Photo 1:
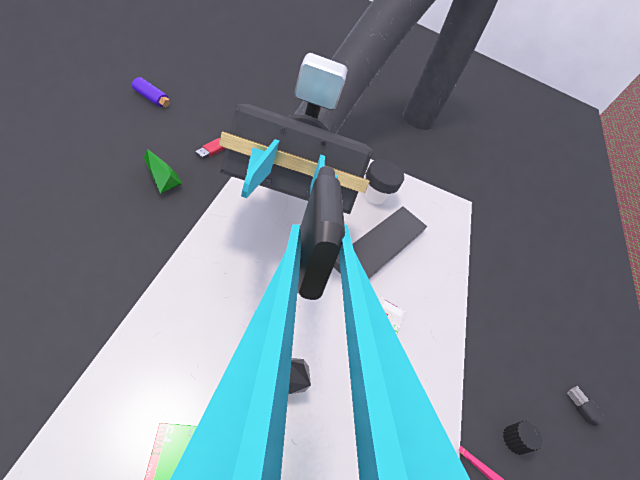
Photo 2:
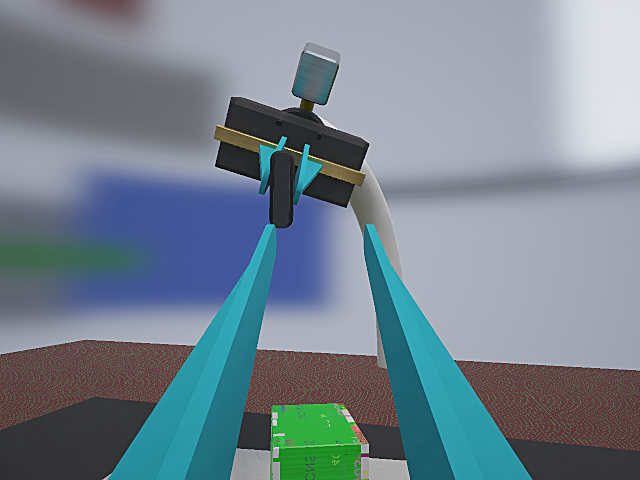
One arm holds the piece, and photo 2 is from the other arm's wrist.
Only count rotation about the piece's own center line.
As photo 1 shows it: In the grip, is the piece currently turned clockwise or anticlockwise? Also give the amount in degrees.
Clockwise, 16°
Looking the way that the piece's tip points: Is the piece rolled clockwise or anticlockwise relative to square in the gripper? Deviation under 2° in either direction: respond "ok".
Clockwise
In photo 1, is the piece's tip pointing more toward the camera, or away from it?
Away
